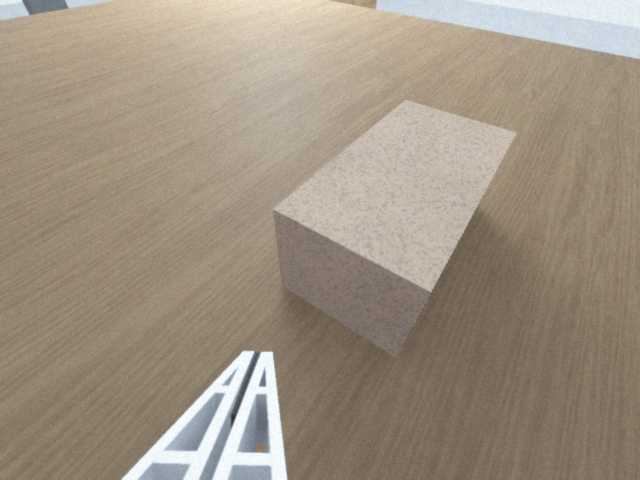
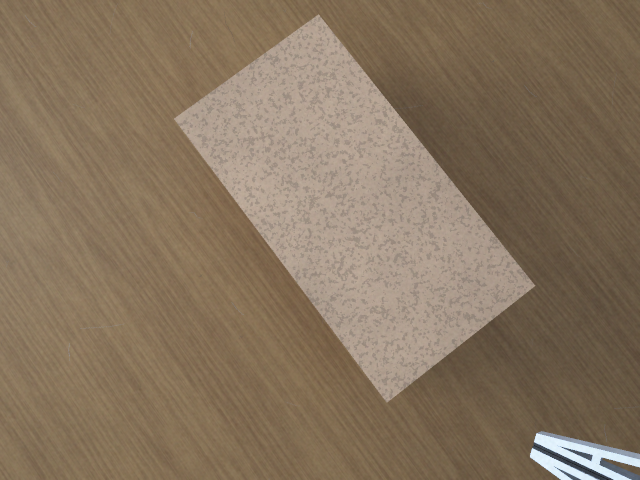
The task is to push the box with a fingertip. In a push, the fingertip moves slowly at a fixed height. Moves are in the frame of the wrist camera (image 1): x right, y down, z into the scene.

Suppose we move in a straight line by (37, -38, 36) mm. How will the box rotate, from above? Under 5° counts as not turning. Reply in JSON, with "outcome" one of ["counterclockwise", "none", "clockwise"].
{"outcome": "none"}
